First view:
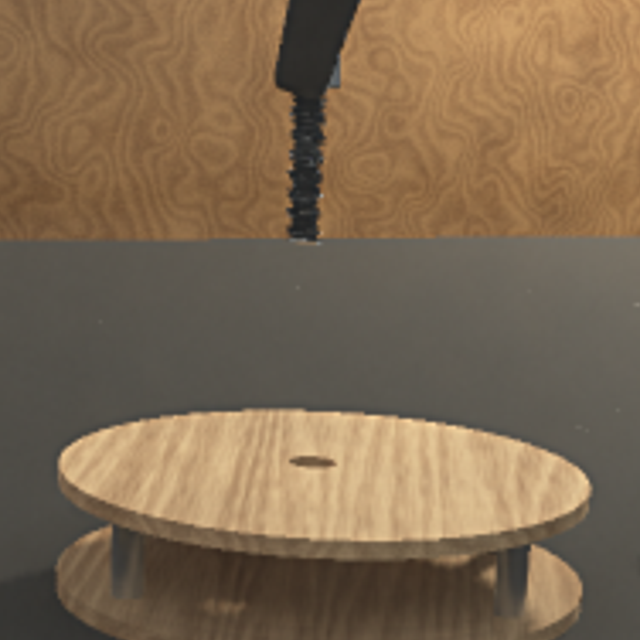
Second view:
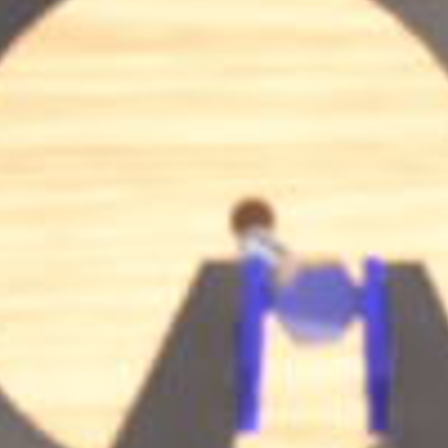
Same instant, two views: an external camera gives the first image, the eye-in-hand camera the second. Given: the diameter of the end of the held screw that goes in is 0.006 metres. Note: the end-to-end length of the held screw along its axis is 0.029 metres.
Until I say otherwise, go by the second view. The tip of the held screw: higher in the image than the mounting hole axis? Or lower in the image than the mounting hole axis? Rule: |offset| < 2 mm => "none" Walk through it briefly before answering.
Leading end at (257,252), mounting hole at (252,221)
Gap along the axis ≈ 35.1 mm
Pushed straight in, it lands at (236,201)
Its miss has a component of 20.3 px toward the top of the picture
Scale that way ≈ 6.55 px/mm
Offset = 20.3 / 6.55 = 3.1 mm
Answer: higher

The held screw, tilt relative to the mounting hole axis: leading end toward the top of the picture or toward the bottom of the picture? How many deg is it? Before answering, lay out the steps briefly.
Leading end at (257,252)
20 mm back along its center line: (298,287)
If it were straight, that would be at (272,290)
The difference has a component of 1.8 px toward the top of the picture
At about 8.69 px/mm, that's 1.8 / 8.69 = 0.2 mm
Its tail end leans asin(0.2 / 20) = 1° that way, so its leading end points toward the bottom of the picture
Answer: 1° down

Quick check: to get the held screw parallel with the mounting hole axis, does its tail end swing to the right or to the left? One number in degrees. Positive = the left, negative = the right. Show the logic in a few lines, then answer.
Leading end at (257,252)
20 mm back along its center line: (298,287)
If it were straight, that would be at (272,290)
The difference has a component of 26.6 px to the right
At about 8.94 px/mm, that's 26.6 / 8.94 = 3.0 mm
Its tail end leans asin(3.0 / 20) = 9° that way, so its leading end points to the left
Answer: 9

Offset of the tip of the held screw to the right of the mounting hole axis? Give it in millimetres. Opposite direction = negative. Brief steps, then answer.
Leading end at (257,252), mounting hole at (252,221)
Gap along the axis ≈ 35.1 mm
Pushed straight in, it lands at (236,201)
Its miss has a component of 15.2 px to the left
Scale that way ≈ 6.65 px/mm
Offset = 15.2 / 6.65 = 2.3 mm
Answer: -2.3

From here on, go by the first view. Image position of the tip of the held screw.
(303,242)

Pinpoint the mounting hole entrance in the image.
(312,462)

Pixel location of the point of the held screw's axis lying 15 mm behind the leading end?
(307,144)

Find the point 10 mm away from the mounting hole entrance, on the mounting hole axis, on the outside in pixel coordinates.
(315,400)

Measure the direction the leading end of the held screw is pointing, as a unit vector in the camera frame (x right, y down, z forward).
[-0.05, 1.00, 0.08]

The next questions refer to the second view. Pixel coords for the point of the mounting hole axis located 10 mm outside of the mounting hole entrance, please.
(258,234)

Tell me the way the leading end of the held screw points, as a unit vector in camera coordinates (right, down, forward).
[-0.33, -0.27, 0.90]

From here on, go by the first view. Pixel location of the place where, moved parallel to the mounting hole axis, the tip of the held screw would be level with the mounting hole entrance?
(292,464)

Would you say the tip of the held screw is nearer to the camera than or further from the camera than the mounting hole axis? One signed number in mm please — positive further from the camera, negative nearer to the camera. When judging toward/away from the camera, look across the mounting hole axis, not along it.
-2.2

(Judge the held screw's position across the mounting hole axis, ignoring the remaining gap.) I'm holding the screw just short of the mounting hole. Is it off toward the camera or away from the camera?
It's off toward the camera.
